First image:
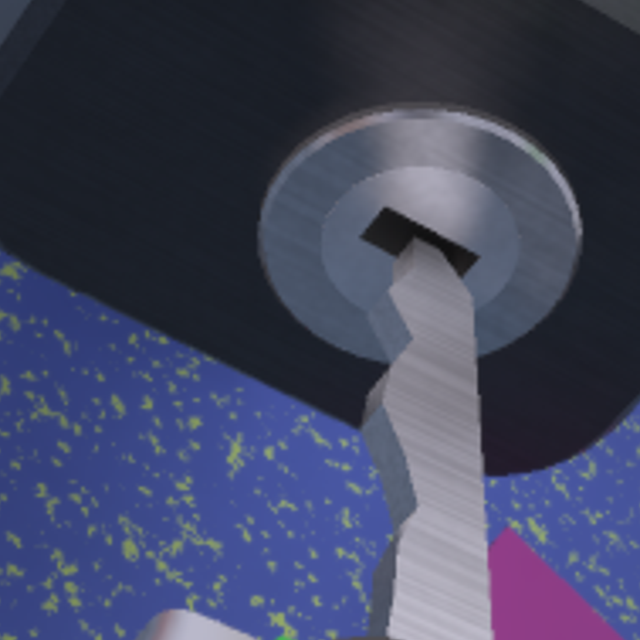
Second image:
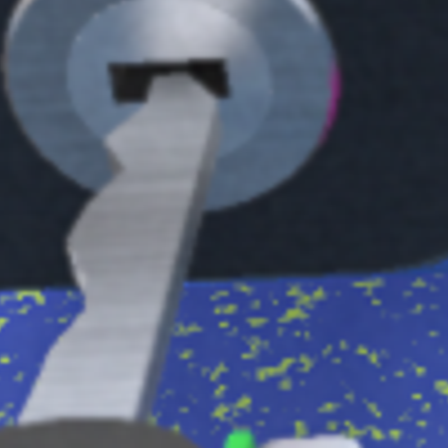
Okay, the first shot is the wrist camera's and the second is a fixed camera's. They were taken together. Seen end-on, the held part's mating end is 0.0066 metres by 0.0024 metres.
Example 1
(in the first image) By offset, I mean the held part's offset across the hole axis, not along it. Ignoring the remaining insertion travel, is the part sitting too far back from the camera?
Yes.
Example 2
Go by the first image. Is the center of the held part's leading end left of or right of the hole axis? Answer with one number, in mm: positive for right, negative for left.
0
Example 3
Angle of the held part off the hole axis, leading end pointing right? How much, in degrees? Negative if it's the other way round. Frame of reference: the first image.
0
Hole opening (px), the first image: [420, 246]
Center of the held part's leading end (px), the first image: [416, 256]
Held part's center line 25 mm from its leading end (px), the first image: [423, 567]
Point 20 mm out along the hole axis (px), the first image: [422, 486]
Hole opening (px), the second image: [169, 80]
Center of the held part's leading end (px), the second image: [173, 91]
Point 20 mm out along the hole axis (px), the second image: [110, 291]
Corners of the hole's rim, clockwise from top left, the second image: [106, 62], [225, 57], [231, 98], [114, 104]
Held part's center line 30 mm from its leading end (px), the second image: [80, 419]
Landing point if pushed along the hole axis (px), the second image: [174, 89]
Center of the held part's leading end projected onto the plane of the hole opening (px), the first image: [416, 255]
